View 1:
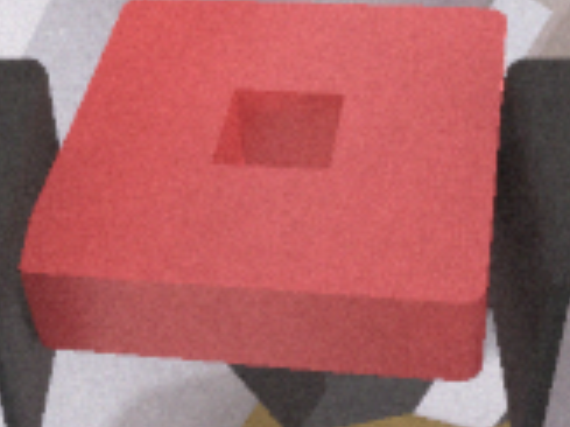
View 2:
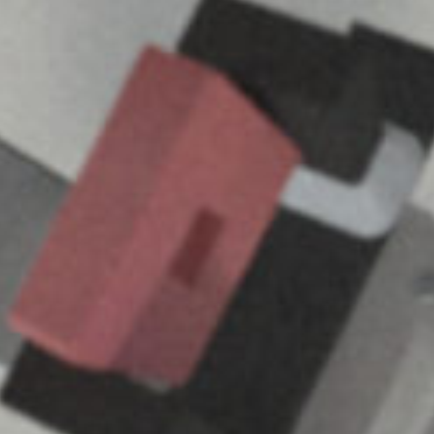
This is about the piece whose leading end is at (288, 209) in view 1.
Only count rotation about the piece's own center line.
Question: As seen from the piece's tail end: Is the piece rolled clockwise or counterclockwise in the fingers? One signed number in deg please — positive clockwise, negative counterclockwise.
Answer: 9

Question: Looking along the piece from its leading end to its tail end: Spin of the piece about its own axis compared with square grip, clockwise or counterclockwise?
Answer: Counterclockwise

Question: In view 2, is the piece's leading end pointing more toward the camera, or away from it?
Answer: Toward

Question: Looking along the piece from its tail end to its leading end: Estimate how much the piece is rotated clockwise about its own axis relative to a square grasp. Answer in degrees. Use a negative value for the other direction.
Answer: 9

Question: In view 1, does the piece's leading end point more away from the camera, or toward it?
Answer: Away
